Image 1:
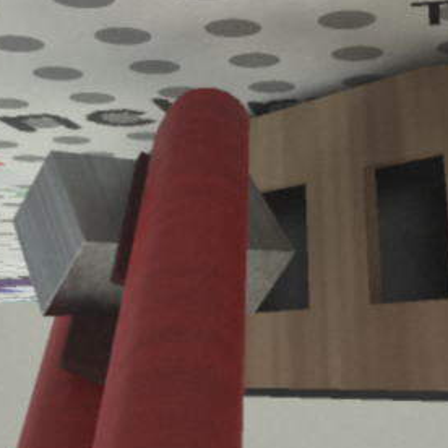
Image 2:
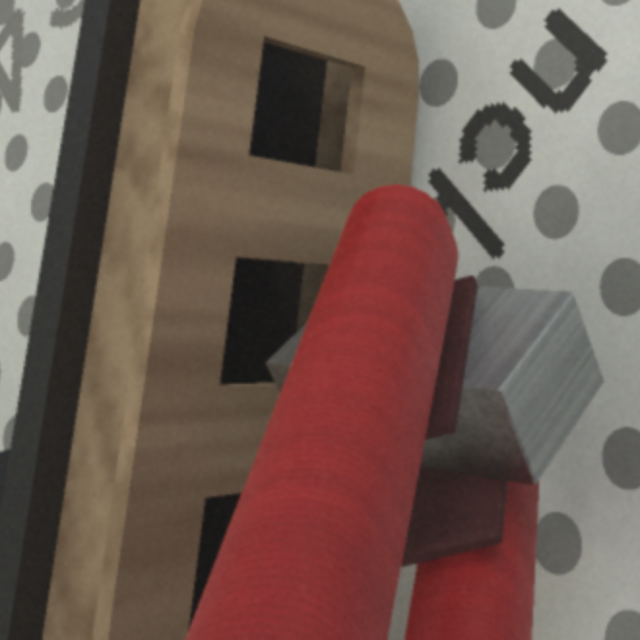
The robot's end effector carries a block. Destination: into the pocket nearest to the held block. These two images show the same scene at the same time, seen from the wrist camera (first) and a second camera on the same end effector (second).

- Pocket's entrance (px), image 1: (274, 247)
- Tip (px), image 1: (251, 241)
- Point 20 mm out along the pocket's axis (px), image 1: (155, 238)
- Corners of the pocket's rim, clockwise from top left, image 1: (244, 192), (305, 179), (309, 309), (244, 313)
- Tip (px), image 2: (328, 360)
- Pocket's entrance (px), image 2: (285, 322)
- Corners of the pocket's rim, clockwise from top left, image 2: (235, 256), (344, 265), (331, 383), (219, 387)
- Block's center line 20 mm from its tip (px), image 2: (471, 376)
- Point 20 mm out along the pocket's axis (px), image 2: (422, 333)
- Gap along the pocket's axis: 7.1 mm
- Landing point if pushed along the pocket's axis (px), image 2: (282, 355)
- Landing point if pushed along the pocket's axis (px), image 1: (292, 244)

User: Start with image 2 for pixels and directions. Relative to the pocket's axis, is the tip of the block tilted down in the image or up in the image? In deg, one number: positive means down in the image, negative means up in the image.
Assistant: 0

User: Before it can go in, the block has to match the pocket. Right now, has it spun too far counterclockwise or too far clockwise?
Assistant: counterclockwise

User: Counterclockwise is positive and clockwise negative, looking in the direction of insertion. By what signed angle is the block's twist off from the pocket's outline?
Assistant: +39°

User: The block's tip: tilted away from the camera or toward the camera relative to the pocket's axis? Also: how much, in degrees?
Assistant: Away, 1°

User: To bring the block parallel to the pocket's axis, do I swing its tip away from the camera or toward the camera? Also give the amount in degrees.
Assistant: Toward, 1°

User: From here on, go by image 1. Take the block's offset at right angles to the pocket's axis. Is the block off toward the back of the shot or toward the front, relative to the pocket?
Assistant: Toward the front

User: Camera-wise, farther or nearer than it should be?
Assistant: Nearer

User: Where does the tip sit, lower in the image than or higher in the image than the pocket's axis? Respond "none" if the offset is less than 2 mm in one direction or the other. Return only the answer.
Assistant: none
